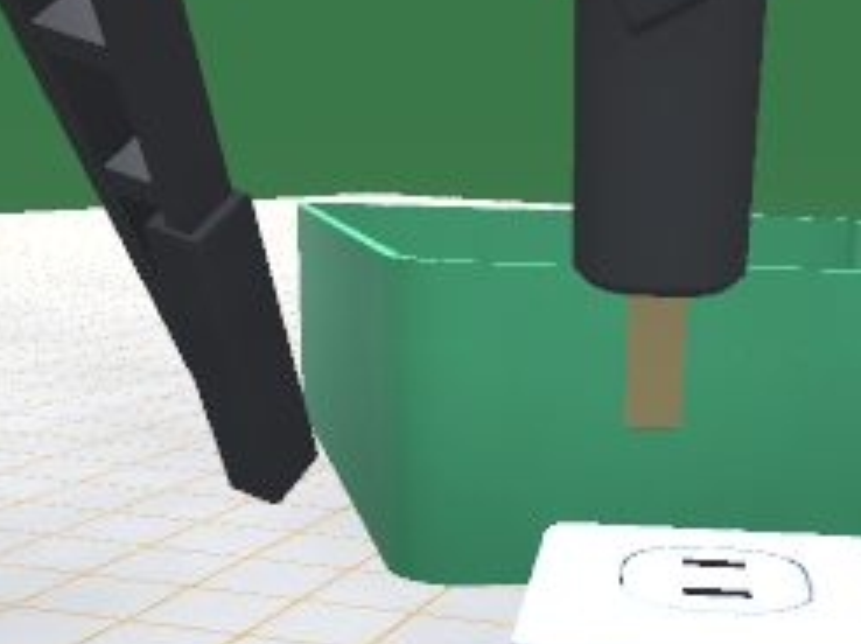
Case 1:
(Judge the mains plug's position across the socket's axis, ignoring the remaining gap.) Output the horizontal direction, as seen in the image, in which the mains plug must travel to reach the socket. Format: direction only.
right
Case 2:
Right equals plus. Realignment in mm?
9 mm
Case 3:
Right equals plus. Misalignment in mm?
-9 mm
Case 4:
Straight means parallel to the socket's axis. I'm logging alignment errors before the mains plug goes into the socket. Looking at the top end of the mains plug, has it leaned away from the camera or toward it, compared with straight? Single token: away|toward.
toward
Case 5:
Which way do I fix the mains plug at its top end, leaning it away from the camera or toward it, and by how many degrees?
Away from the camera, 14°
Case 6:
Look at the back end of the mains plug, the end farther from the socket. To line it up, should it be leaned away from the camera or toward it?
Away
